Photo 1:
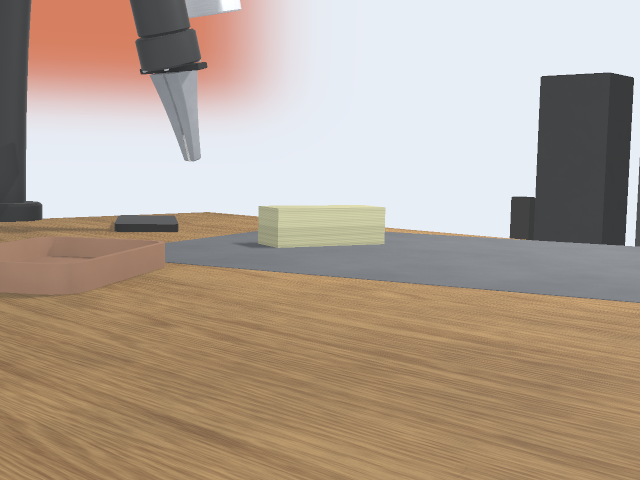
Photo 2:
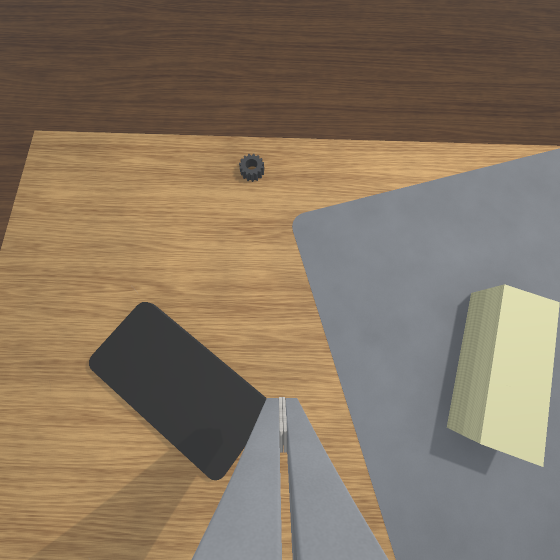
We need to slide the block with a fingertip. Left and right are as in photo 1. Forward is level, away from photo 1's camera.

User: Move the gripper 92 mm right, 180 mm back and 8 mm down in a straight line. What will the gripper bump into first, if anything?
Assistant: Nothing
